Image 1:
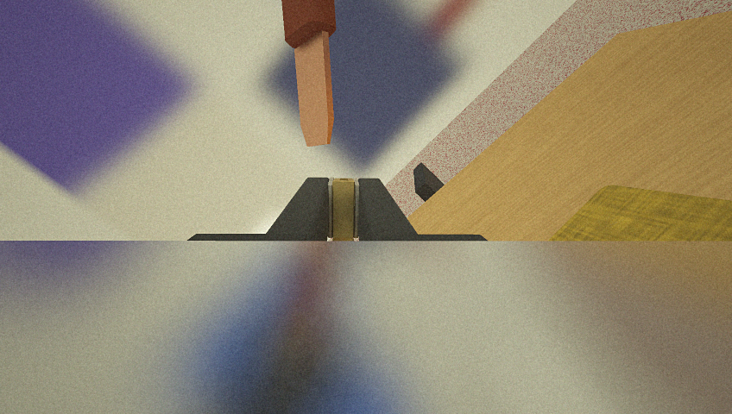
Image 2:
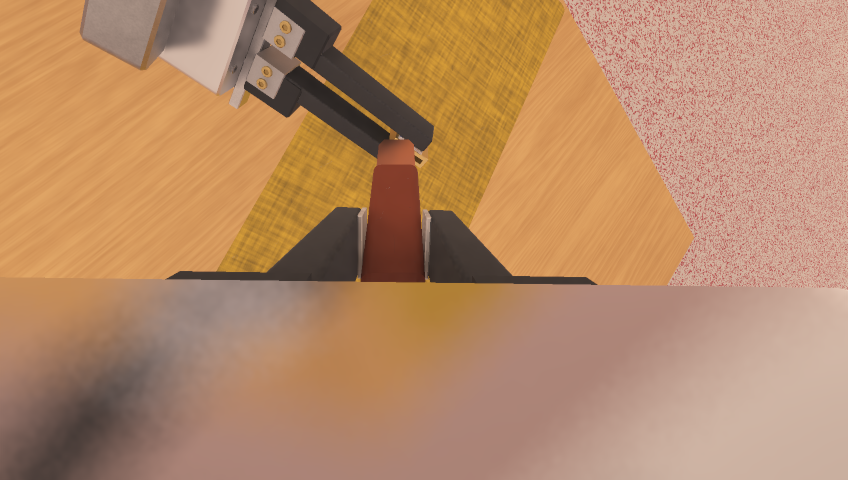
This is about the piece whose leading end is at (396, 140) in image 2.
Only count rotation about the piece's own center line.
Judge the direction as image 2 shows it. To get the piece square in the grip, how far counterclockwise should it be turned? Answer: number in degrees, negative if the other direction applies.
-3.2
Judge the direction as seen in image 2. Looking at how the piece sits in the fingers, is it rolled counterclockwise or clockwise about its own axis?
Counterclockwise
